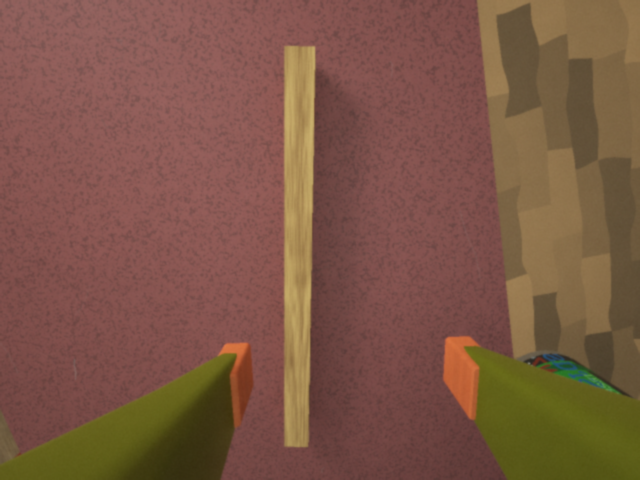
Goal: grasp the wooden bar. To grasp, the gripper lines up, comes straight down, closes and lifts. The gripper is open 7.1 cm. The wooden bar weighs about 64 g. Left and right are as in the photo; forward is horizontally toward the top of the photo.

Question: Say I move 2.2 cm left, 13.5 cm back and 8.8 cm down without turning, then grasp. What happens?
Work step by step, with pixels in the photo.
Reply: Open fingertips: (257, 456) and (350, 453)
Their height above the table: 1.5 cm
Way in: clear.
Between the pads: nothing. They close 0.8 cm to the side of it.
Answer: The fingers miss it, and close on air.

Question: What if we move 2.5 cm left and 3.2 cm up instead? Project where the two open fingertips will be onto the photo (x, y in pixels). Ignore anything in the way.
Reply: (125, 444) and (405, 435)

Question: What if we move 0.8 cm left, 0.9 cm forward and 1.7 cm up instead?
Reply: (212, 371) and (444, 364)

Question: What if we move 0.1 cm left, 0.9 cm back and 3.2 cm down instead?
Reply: (267, 342) and (411, 338)

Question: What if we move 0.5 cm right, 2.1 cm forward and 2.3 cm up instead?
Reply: (249, 346) and (504, 338)

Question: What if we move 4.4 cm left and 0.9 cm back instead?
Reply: (136, 389) and (326, 383)

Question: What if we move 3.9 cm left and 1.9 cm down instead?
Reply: (173, 339) and (336, 334)

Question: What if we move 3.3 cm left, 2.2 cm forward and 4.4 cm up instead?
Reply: (32, 401) and (388, 390)

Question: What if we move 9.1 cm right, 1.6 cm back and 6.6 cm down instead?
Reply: (425, 322) and (539, 318)
